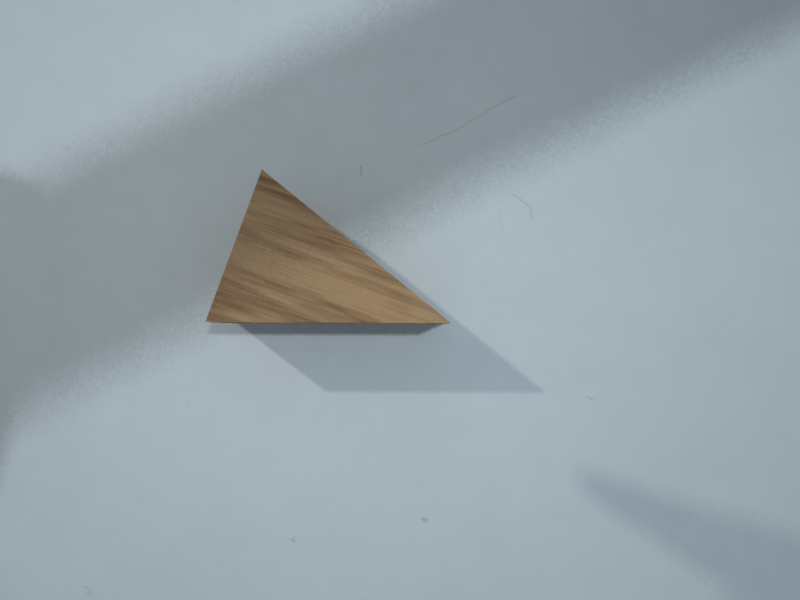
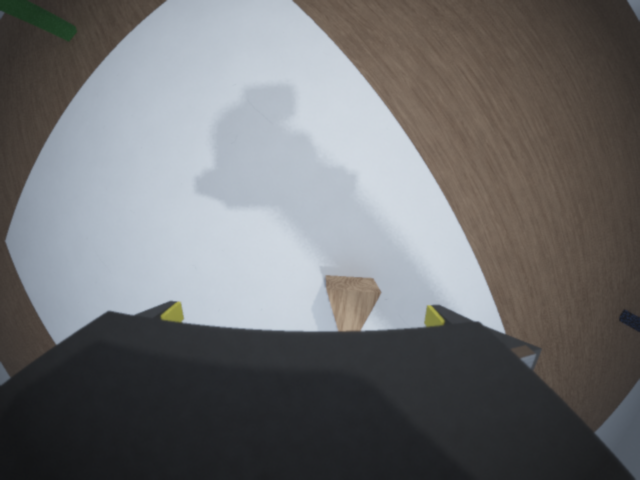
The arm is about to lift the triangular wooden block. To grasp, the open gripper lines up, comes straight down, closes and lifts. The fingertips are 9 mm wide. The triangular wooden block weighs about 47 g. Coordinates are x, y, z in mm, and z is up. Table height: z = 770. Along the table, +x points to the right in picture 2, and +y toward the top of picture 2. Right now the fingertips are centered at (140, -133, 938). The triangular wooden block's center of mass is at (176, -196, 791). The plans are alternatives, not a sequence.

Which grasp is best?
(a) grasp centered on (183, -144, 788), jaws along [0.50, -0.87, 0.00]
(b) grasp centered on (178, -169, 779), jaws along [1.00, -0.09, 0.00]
(b)

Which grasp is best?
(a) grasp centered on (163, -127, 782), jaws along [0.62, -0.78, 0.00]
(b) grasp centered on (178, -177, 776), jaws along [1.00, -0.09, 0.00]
(b)

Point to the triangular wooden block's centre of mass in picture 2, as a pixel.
(349, 305)

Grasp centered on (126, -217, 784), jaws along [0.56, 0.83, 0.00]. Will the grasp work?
No
